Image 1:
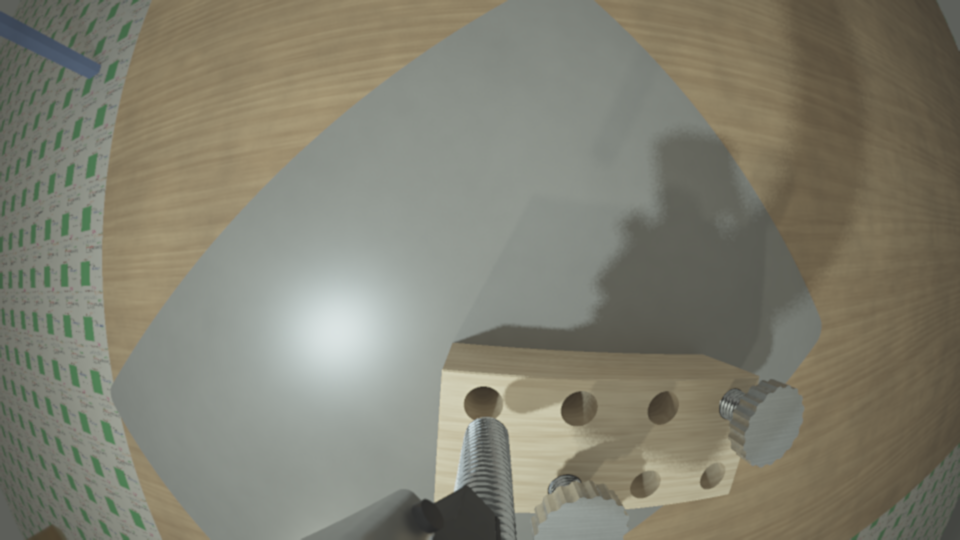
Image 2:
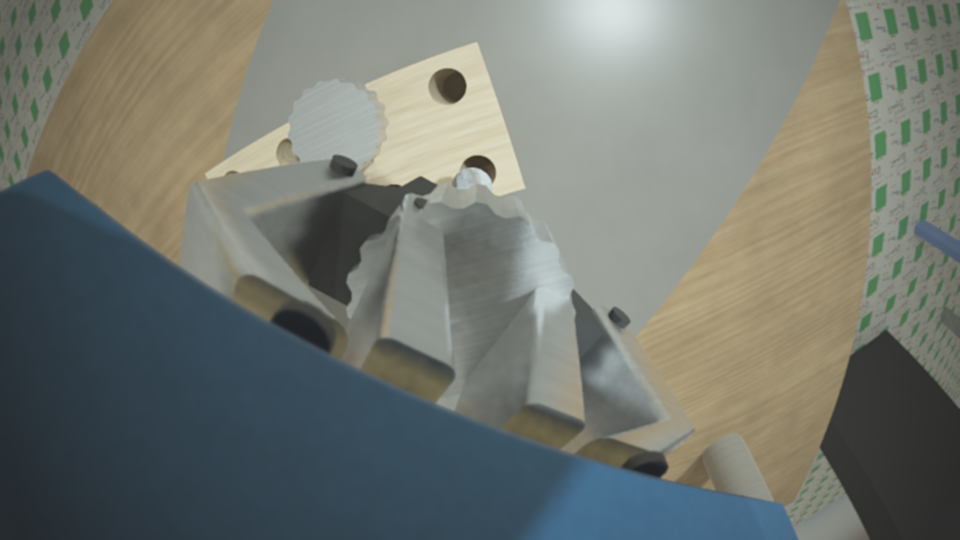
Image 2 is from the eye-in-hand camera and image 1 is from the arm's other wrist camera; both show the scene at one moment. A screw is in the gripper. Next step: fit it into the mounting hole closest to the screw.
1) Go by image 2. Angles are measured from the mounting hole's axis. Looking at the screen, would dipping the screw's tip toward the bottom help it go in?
No
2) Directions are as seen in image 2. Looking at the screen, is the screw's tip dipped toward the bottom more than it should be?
Yes
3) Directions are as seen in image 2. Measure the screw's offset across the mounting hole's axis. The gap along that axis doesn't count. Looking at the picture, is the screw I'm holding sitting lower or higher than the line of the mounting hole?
higher
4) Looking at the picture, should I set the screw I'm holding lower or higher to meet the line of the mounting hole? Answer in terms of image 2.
lower
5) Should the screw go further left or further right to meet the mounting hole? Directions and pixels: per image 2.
right
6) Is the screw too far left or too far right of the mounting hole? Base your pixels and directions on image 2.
left
